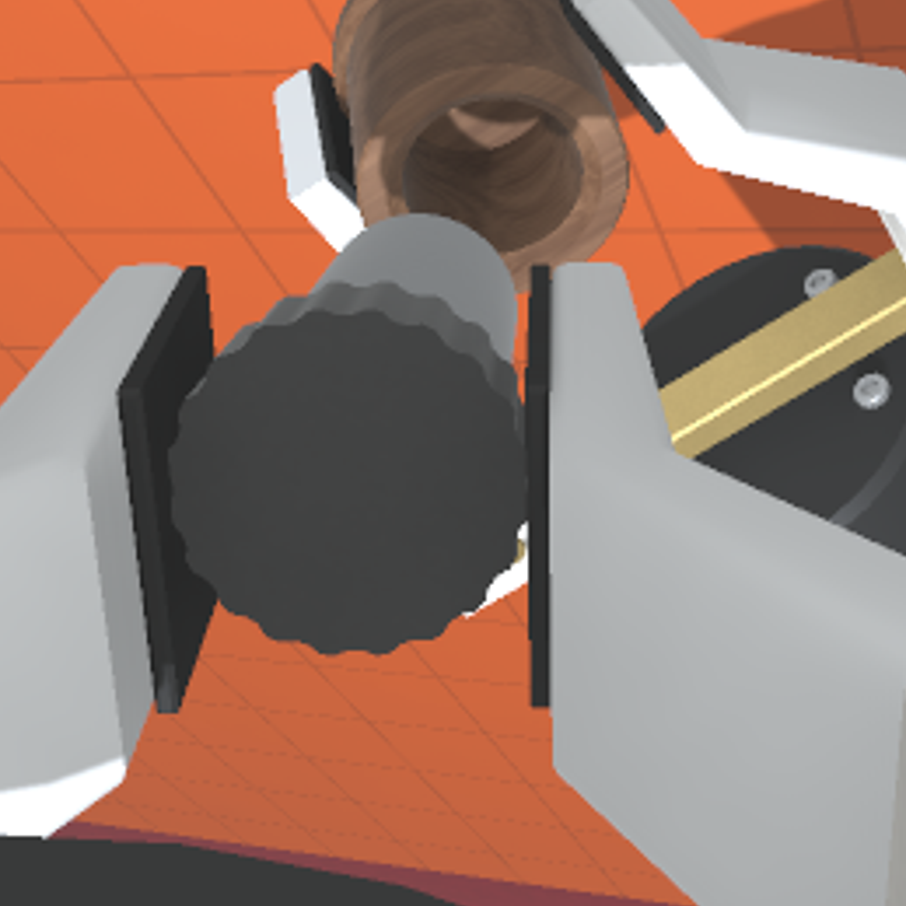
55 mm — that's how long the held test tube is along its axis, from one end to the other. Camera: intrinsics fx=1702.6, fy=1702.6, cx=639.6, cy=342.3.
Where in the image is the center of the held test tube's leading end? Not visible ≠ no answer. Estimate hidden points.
(420, 308)
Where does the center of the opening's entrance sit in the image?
(495, 188)
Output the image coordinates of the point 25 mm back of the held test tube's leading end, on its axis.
(395, 372)
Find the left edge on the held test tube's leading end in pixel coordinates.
(334, 321)
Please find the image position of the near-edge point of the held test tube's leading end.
(408, 222)
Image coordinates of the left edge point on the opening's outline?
(404, 202)
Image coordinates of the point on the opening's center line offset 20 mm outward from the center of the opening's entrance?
(518, 297)
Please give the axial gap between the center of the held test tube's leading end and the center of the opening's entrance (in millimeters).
24.8
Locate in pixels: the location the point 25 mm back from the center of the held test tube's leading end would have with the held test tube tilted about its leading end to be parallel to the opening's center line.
(443, 487)
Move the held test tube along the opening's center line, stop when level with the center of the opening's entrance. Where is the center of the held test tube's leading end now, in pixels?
(402, 169)
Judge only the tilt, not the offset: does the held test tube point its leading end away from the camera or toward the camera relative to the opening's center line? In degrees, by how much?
25° away
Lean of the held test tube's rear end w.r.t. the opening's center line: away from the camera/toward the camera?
Toward
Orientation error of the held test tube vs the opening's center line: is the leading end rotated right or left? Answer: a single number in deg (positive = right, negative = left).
5
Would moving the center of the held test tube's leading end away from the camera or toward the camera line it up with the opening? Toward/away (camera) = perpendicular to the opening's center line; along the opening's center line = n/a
Away
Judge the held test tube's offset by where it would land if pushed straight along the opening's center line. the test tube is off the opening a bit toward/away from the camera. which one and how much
toward, 4.1 mm
